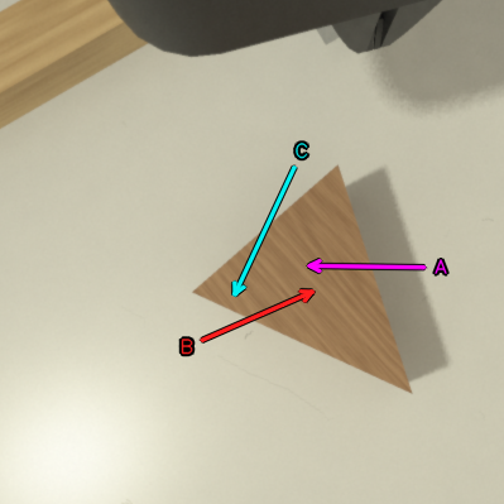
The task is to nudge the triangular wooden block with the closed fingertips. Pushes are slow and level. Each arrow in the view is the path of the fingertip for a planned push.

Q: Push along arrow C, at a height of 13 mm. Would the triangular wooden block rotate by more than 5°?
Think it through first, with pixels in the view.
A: The push goes from (294, 167) to (234, 294).
In the view, it goes mostly down.
The center of mass is at (316, 287).
The push's line passes left of the center of mass.
Pushing down, left of the center of mass, turns it counterclockwise.
Answer: Yes
